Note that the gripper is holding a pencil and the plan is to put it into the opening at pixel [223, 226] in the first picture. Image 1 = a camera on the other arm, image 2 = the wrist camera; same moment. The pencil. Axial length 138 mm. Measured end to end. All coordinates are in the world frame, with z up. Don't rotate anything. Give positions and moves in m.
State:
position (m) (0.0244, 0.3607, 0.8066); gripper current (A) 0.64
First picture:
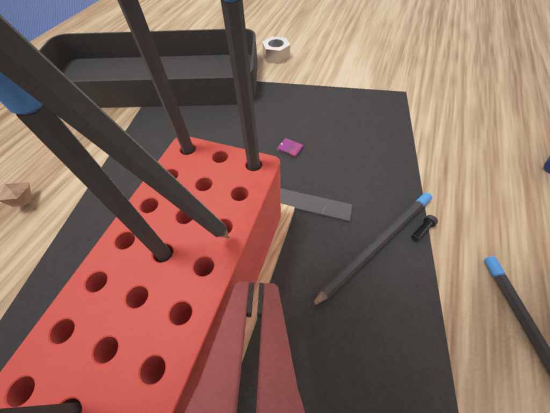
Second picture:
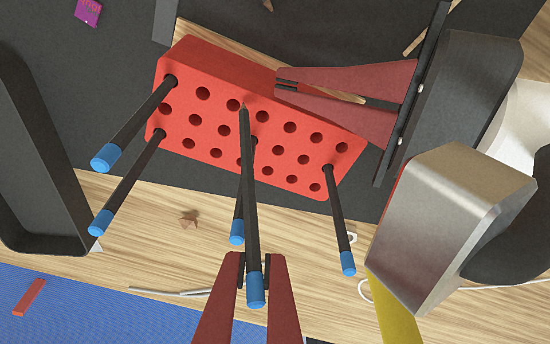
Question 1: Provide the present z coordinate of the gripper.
0.8066 m
